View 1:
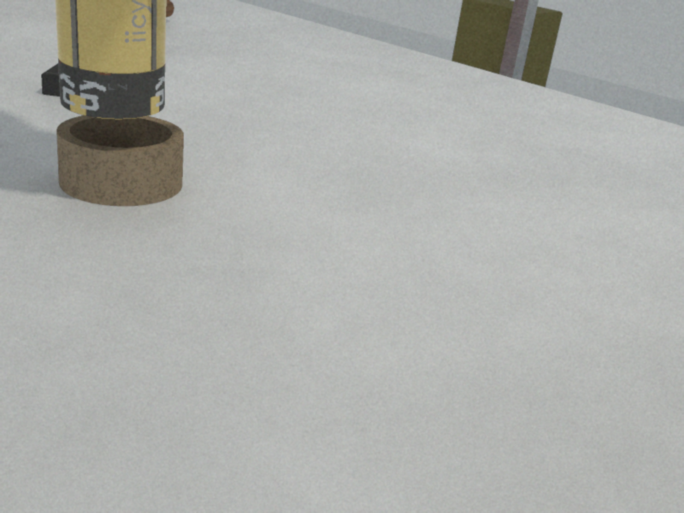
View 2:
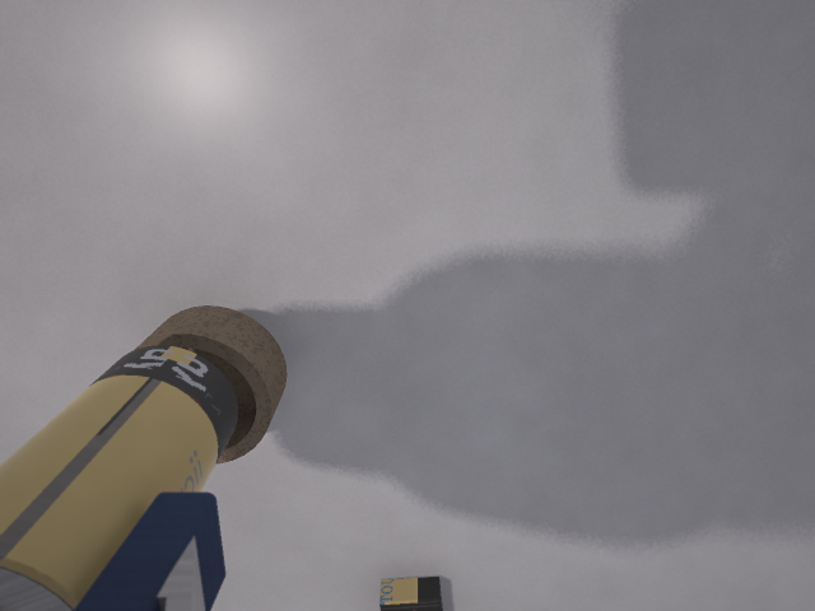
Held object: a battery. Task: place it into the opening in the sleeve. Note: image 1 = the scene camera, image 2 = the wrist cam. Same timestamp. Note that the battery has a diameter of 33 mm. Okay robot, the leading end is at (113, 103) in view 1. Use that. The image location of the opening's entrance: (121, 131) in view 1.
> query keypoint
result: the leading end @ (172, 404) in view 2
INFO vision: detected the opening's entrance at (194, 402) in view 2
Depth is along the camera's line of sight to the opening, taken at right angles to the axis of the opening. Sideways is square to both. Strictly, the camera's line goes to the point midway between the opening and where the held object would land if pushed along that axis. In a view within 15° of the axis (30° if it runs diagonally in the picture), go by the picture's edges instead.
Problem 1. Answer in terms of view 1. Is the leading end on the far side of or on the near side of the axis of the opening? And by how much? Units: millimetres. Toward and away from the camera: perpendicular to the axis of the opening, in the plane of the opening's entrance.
near side, 6.6 mm

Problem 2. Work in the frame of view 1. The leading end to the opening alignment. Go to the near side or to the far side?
far side

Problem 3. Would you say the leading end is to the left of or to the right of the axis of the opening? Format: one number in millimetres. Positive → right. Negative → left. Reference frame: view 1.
-2.6

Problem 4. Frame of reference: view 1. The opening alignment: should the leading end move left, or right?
right

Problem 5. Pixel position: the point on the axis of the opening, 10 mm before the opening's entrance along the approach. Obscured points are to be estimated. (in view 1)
(121, 102)

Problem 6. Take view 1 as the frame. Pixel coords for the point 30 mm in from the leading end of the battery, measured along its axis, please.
(111, 10)

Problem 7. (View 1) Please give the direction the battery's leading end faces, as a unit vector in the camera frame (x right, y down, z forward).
[-0.12, 0.88, 0.45]

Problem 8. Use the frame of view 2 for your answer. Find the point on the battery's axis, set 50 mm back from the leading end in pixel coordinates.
(37, 573)

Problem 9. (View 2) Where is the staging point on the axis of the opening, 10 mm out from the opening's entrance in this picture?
(179, 424)

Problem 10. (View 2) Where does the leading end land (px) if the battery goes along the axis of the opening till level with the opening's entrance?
(190, 380)

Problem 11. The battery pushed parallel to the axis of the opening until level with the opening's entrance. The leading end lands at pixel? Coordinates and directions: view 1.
(113, 137)
